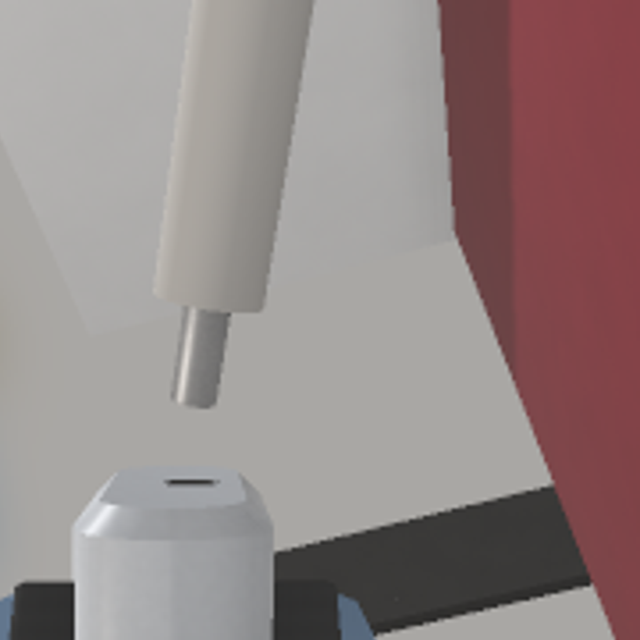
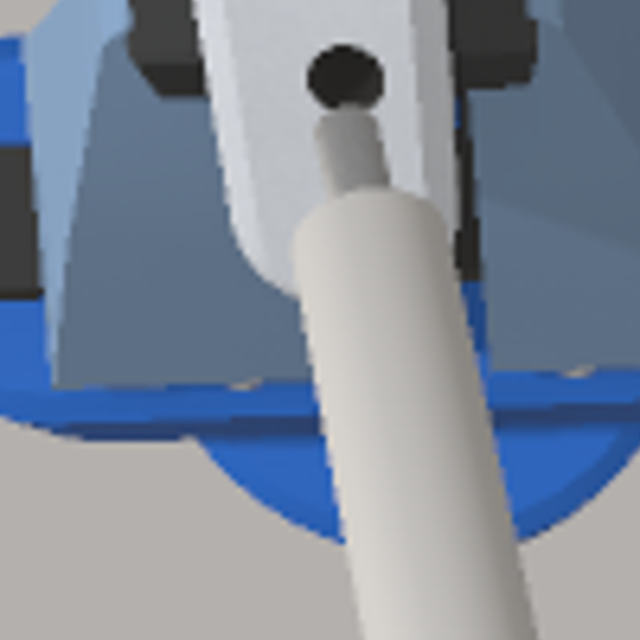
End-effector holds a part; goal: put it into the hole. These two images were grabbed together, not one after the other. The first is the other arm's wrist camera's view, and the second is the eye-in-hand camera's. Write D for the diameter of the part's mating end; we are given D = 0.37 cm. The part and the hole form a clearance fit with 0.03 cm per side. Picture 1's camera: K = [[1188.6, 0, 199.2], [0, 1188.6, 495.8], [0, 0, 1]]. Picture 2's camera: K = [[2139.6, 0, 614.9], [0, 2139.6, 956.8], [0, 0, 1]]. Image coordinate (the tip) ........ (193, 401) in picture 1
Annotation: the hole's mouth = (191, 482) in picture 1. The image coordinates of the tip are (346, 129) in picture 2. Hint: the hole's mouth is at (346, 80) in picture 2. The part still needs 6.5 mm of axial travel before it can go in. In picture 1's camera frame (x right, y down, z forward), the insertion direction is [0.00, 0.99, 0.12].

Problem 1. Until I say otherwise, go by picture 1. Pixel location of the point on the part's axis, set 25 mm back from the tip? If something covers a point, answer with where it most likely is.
(241, 77)

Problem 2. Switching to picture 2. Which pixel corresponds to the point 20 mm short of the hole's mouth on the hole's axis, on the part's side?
(342, 301)

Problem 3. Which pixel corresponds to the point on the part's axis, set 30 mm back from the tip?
(437, 575)

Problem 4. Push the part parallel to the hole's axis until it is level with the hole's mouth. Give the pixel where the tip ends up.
(347, 62)

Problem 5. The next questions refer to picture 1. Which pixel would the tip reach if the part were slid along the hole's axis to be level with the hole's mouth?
(193, 481)

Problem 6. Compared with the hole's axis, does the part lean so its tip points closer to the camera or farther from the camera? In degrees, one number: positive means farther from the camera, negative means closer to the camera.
12.6

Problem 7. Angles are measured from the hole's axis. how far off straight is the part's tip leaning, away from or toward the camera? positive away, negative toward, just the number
+12.6°

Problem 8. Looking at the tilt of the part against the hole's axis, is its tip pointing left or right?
left

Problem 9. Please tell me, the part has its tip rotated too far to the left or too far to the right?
Too far to the left.

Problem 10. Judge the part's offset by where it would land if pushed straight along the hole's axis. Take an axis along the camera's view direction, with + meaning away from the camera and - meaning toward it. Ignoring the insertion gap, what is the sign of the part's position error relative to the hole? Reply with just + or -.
+

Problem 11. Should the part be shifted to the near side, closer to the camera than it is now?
Yes

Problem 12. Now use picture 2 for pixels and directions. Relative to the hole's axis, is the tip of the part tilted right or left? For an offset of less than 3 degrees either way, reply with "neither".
left

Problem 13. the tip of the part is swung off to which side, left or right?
left
